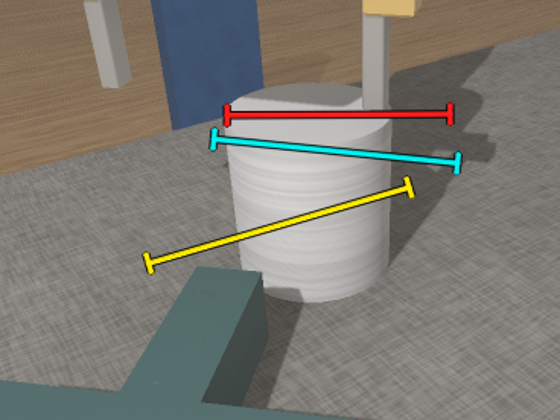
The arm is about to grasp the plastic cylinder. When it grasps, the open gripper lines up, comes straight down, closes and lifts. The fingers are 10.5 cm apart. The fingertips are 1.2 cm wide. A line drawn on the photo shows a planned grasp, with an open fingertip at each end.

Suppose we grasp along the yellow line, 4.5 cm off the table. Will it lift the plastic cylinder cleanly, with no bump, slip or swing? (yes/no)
no
